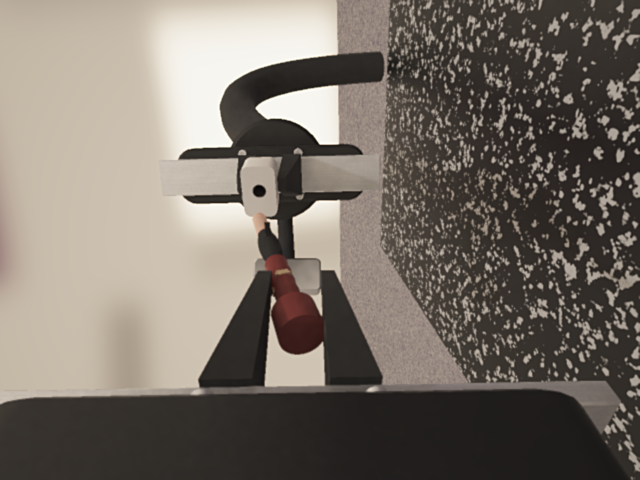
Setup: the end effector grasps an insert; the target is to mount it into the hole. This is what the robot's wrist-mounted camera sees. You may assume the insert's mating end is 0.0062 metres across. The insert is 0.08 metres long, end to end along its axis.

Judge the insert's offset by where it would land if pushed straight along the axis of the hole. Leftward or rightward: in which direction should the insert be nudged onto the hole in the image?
Leftward

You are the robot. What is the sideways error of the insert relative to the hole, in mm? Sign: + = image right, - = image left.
+3.2 mm

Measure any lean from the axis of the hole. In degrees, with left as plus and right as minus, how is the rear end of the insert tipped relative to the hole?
-13.9°

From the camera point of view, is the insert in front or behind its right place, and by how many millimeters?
Behind, 7.0 mm
